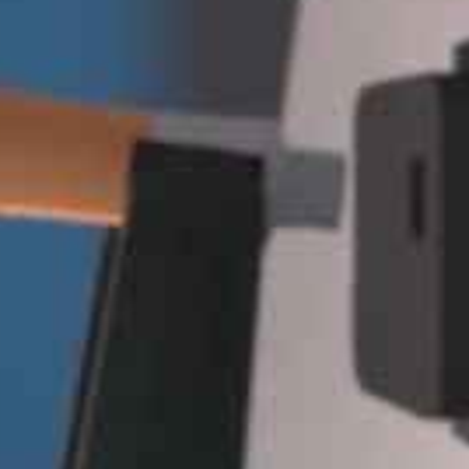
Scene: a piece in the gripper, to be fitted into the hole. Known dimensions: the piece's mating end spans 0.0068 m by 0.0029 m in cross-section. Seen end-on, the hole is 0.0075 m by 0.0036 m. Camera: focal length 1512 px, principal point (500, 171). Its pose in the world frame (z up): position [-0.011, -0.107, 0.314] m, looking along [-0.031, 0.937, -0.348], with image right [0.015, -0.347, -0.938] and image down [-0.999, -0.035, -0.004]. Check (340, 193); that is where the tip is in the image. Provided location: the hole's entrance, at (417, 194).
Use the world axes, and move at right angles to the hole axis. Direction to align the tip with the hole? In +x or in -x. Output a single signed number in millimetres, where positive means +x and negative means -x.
0

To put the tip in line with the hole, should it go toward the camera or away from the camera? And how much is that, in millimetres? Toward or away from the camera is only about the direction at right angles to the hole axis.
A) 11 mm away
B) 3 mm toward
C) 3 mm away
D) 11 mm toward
B

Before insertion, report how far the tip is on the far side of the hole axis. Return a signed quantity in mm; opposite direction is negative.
+3

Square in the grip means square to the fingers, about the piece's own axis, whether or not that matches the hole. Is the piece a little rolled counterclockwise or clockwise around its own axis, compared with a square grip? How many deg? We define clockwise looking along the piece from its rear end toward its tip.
0°

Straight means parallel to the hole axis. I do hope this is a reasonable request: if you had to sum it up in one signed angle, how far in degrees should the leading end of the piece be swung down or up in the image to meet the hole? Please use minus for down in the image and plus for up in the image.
+7°

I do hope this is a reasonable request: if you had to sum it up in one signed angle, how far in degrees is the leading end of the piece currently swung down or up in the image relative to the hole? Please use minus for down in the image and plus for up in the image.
-7°

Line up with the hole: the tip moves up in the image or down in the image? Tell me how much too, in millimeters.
0 mm

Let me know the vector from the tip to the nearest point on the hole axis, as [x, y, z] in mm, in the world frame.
[0.1, -3.2, -0.1]

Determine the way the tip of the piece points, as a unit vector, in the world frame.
[-0.12, 0.03, -0.99]

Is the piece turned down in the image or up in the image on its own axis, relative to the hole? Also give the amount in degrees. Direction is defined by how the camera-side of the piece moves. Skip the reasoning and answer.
0°

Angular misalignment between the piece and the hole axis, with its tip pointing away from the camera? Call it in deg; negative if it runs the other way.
+1

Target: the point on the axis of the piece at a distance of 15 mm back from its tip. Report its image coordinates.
(161, 171)

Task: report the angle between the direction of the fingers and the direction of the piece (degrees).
89°

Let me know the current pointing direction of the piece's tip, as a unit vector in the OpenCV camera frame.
[0.92, 0.12, 0.38]

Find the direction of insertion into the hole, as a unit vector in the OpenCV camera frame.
[0.93, 0.01, 0.37]

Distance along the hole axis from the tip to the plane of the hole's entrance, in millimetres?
6 mm

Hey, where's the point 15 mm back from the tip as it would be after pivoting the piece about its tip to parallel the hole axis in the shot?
(159, 193)

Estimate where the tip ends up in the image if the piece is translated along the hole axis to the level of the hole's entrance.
(405, 193)

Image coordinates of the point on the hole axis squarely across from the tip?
(350, 194)
